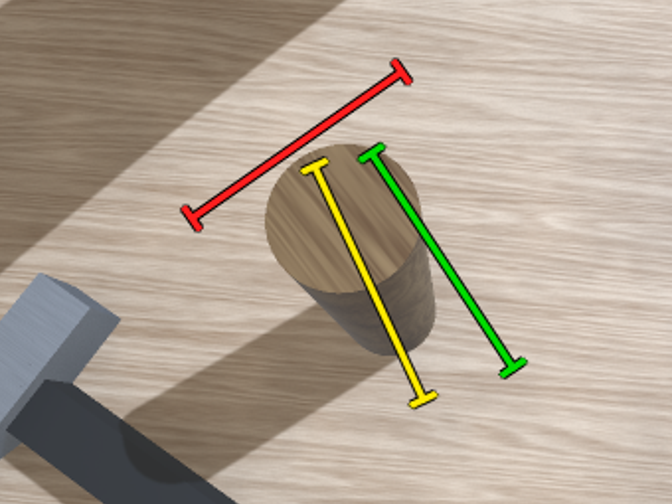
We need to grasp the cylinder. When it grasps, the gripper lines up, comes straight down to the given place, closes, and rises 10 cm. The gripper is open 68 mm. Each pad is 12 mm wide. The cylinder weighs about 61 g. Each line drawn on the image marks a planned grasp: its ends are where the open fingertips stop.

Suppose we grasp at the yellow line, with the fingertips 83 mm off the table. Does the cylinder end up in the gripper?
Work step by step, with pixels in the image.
Open fingertips: (314, 166) and (423, 399)
Way in: clear.
The fingers overlap it by 29 mm from their tips.
Width at the pads: 35 mm
Once gripped, the pads press on it head-on.
Weight: about 61 g
Center of mass: (373, 276), 2 mm horizontally from the middle of where it's gripped
The pads can hold that.
Answer: Yes.
